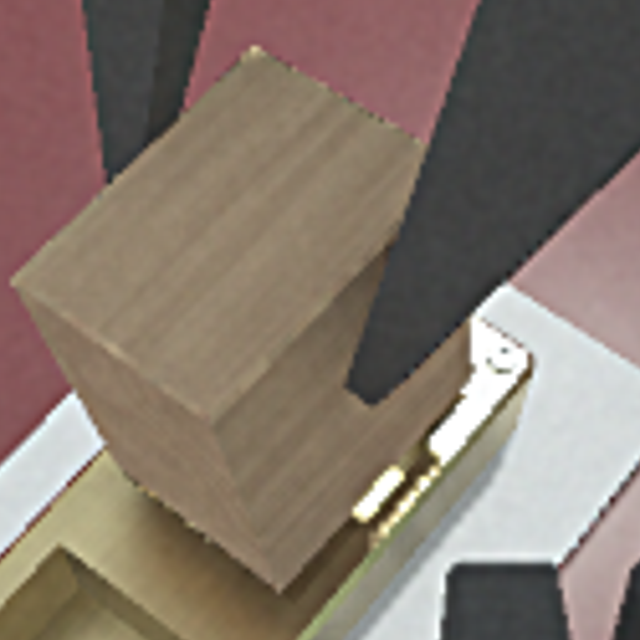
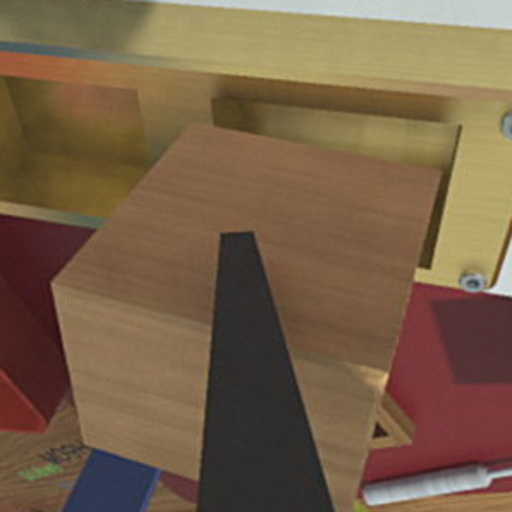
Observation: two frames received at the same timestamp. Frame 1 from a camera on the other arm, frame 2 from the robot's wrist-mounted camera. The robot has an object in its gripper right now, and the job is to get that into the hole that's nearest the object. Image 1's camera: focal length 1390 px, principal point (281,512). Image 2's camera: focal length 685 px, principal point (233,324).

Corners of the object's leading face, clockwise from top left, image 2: (198,125), (436,172), (399,315), (199,266)
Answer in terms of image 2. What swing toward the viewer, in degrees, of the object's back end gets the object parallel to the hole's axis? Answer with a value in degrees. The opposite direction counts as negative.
-7.0
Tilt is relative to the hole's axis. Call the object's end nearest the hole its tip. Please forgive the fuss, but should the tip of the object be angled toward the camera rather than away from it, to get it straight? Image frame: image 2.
Yes
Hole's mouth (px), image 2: (327,188)
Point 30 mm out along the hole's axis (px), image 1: (295,350)
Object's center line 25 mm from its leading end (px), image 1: (271,343)
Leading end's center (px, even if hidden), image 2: (303,225)
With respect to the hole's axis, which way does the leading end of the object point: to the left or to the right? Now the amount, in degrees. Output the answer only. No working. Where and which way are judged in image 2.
4.3° right
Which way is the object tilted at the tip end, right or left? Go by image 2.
Right
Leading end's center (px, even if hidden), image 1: (295,423)
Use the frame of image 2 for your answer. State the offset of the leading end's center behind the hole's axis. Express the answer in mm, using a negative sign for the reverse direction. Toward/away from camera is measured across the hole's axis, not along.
2.3
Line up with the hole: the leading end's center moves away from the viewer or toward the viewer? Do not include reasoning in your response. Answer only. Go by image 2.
Toward
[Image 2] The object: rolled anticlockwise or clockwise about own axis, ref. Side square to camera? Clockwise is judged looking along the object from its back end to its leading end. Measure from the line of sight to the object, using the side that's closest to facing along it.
Anticlockwise
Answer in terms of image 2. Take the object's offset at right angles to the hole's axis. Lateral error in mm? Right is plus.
-2.3 mm
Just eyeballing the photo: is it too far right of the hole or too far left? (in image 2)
It's too far left.
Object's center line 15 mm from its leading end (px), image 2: (283,265)
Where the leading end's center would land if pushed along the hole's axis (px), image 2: (314,193)
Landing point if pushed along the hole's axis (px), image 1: (295,451)
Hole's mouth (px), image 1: (297,434)
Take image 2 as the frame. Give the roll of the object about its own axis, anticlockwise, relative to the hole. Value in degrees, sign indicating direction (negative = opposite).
-2.8
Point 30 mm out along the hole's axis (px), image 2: (294,285)
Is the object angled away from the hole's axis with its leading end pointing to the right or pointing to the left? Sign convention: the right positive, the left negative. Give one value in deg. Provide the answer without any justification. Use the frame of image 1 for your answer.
7.6
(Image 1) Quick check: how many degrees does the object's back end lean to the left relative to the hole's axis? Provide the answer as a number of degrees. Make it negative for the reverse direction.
7.6
